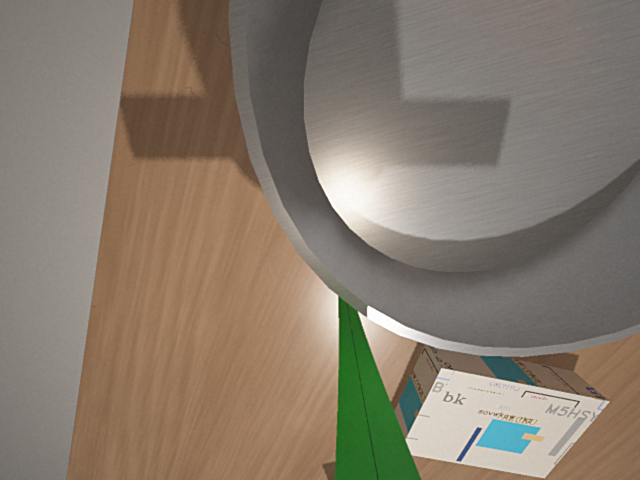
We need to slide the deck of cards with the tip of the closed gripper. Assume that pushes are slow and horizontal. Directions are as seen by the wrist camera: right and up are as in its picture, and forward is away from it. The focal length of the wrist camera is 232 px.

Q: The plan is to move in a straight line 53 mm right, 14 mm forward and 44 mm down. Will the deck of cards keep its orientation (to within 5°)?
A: Yes
